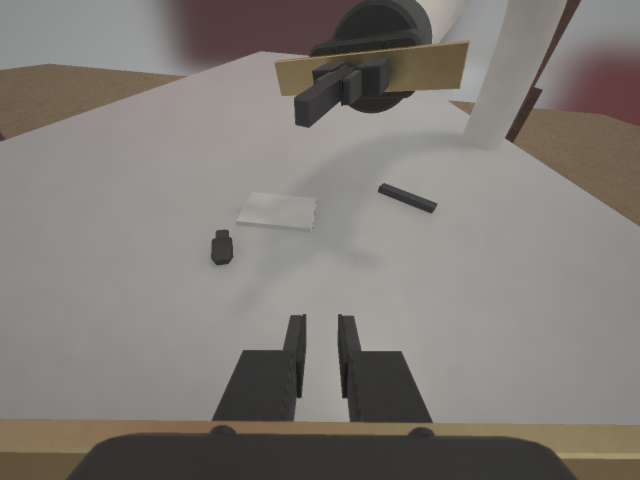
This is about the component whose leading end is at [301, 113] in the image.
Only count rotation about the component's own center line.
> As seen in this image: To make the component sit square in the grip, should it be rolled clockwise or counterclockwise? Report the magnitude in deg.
Counterclockwise, 10°
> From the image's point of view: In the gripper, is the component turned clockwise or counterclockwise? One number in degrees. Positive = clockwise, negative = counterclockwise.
10
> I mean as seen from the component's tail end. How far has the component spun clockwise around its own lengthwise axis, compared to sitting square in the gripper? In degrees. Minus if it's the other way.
-10
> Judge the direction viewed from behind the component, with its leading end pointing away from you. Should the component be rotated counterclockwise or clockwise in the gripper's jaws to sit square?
Clockwise
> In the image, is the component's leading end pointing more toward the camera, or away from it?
Toward
